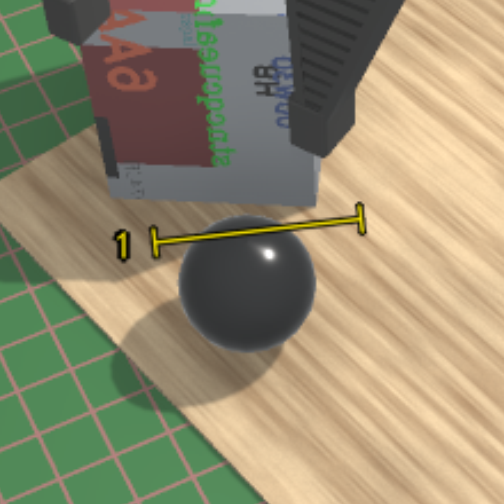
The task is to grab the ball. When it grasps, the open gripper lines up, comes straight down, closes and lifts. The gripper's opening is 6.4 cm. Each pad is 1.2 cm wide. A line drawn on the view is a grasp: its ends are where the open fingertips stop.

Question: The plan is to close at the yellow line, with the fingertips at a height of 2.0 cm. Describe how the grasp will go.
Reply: It slips out as the fingers close.
